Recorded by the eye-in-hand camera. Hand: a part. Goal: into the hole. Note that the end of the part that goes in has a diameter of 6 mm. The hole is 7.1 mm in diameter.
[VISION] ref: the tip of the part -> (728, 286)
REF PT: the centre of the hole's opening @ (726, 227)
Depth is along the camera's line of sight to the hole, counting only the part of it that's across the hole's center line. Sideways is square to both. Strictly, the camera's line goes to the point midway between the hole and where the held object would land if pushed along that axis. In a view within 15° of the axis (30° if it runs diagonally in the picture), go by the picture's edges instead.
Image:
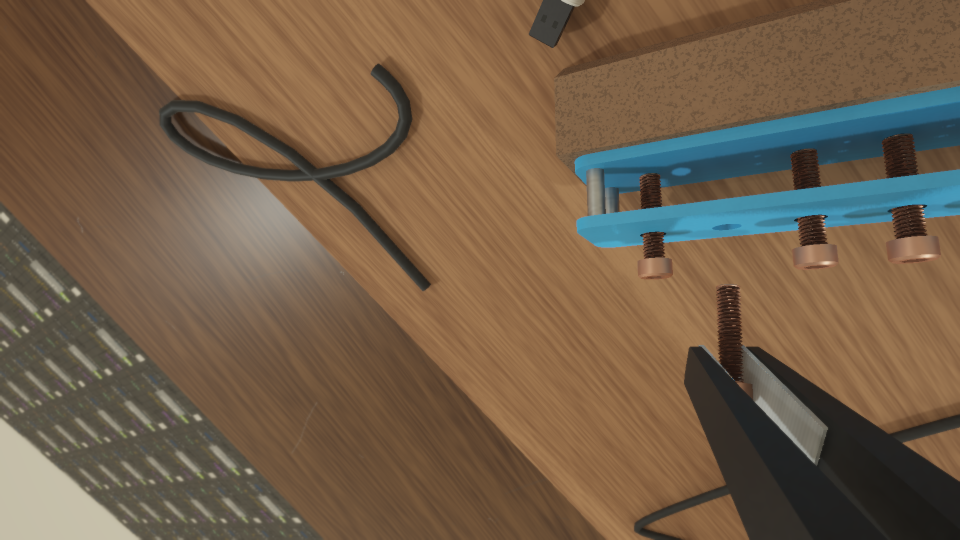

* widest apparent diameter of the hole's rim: 30 px
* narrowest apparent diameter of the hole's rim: 6 px
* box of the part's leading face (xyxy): [716, 283, 740, 288]
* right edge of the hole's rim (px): (741, 225)
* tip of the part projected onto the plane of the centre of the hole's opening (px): (723, 227)
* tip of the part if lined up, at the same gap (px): (731, 286)
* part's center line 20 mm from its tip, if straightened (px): (734, 363)
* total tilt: 6 deg
